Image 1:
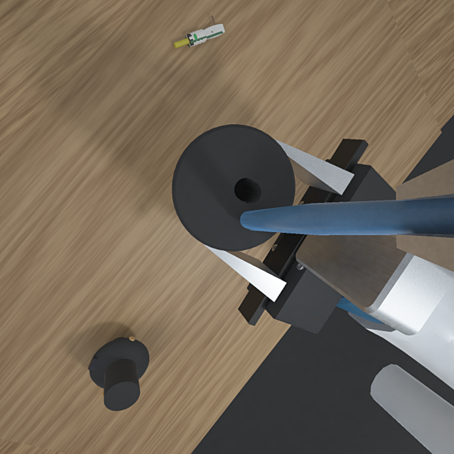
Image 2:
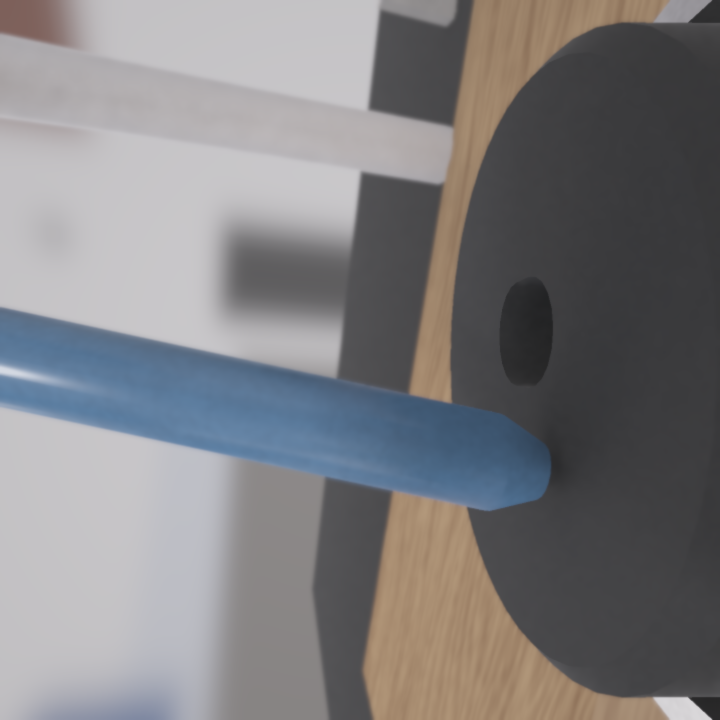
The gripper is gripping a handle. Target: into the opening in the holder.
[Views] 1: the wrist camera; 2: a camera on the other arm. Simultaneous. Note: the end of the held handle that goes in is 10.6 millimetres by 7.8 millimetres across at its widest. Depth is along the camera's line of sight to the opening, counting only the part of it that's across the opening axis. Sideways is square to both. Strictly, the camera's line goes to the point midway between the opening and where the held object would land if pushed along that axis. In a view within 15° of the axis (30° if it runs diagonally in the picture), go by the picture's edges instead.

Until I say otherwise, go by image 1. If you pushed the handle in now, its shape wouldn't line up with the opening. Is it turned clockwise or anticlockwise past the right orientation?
It's turned anticlockwise past it.
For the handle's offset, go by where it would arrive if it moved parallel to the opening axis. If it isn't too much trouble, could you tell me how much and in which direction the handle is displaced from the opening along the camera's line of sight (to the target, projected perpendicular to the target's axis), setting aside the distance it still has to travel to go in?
6 mm away from the camera
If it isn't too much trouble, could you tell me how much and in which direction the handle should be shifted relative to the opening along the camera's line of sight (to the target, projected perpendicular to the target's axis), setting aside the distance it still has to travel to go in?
6 mm toward the camera
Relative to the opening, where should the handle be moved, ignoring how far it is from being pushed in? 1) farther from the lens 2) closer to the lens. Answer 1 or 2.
2
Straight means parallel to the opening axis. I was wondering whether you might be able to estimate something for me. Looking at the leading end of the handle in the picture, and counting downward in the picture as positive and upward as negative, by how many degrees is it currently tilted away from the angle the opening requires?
+12.1°
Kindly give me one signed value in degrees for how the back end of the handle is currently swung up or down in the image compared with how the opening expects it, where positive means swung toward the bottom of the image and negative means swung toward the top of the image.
-12.1°
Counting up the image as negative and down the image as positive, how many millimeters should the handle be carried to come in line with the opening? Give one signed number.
-12 mm
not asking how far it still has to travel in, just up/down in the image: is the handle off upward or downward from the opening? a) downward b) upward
a
